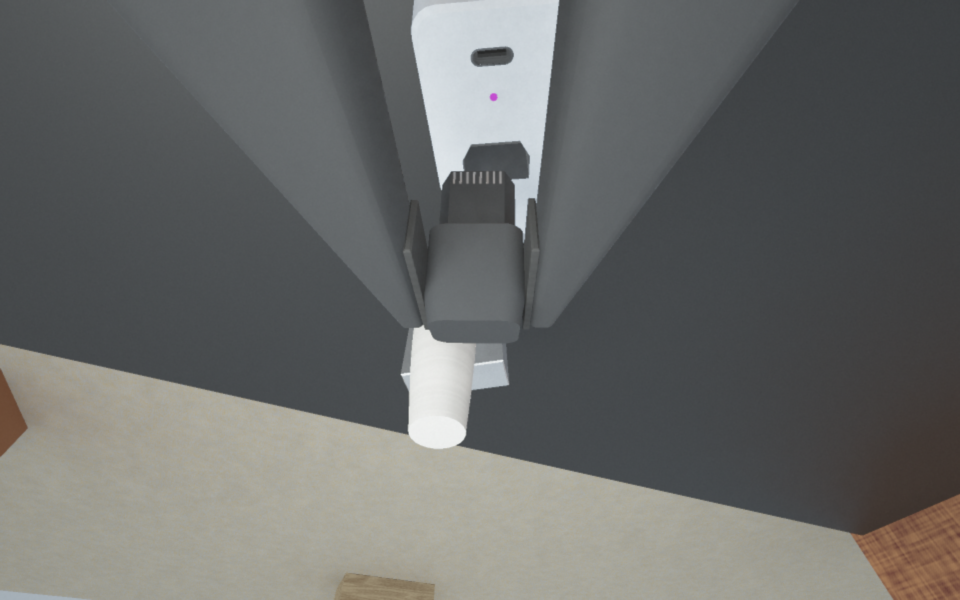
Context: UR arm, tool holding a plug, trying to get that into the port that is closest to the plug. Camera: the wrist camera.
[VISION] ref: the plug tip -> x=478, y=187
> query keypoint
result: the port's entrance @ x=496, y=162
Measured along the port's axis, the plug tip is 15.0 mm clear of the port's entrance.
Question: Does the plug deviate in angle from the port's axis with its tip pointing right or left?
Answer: Right
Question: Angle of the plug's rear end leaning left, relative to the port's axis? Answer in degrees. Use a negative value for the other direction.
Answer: 3.5
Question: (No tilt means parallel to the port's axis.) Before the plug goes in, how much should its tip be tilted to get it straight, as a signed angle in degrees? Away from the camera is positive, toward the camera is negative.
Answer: +8.5°
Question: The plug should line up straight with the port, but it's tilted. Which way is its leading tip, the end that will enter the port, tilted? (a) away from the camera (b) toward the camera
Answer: b
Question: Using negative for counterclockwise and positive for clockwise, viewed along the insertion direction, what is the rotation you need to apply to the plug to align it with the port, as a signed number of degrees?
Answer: -1.8°
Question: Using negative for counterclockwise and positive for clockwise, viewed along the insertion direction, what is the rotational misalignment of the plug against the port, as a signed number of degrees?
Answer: +1.8°
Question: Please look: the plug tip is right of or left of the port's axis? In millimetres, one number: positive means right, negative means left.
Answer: -5.2
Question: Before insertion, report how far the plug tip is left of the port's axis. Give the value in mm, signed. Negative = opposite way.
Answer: 5.2
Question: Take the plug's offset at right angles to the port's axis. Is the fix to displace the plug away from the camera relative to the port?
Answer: Yes
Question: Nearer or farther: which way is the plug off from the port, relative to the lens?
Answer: Nearer
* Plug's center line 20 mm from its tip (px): x=476, y=255
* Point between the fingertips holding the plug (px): x=477, y=306
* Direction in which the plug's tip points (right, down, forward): [0.02, -0.93, 0.37]
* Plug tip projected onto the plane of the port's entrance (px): x=477, y=148
